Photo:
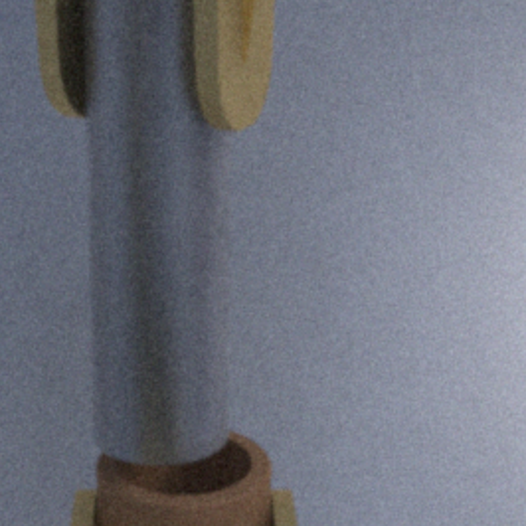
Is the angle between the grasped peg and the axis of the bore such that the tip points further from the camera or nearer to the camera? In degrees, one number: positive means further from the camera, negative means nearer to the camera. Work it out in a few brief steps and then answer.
If it were straight, the grasped peg would be seen about 64° from end-on
It's seen about 64° from end-on
Its back end leans 64 - 64 = 0°
=> 0

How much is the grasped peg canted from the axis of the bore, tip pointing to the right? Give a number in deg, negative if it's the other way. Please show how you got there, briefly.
Tip at [160, 433]
50 mm back along its center line: [158, 60]
If it were straight, that would be at [158, 60]
The difference has a component of 0.0 px to the left
At about 8.12 px/mm, that's 0.0 / 8.12 = 0.0 mm
Its back end leans asin(0.0 / 50) = 0° that way
=> 0

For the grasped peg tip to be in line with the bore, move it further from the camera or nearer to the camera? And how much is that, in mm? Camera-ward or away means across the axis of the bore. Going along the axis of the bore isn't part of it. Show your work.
Tip at [160, 433], bore at [183, 461]
Gap along the axis ≈ 3.5 mm
Pushed straight in, it lands at [160, 456]
Its miss has a component of 4.4 px further from the camera
Scale that way ≈ 3.52 px/mm
Offset = 4.4 / 3.52 = 1.2 mm
=> 1.2 mm nearer
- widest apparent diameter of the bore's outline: 136 px
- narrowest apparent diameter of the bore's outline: 65 px
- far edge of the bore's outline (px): [183, 430]
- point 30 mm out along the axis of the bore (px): [183, 245]
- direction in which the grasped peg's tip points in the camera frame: [0.00, 0.97, 0.24]
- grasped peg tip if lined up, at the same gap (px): [183, 437]
